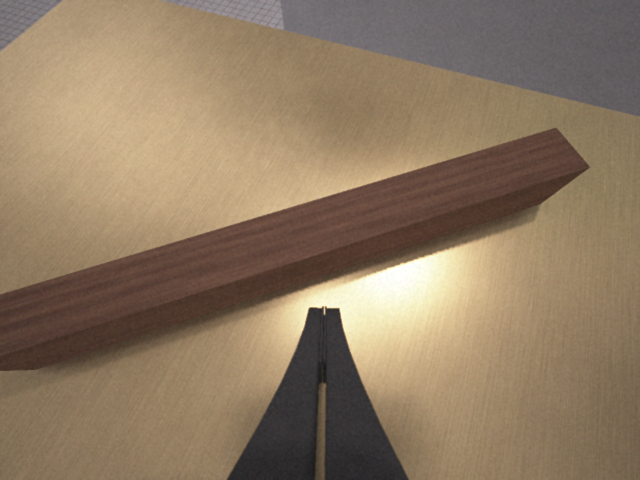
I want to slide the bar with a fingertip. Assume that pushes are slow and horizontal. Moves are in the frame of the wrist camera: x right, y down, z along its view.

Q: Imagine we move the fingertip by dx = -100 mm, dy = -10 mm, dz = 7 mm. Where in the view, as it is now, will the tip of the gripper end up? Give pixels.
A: [88, 286]

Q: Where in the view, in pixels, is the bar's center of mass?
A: [300, 246]

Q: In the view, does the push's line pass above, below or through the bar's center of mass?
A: Below it

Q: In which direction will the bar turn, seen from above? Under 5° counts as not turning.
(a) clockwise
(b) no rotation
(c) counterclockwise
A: a
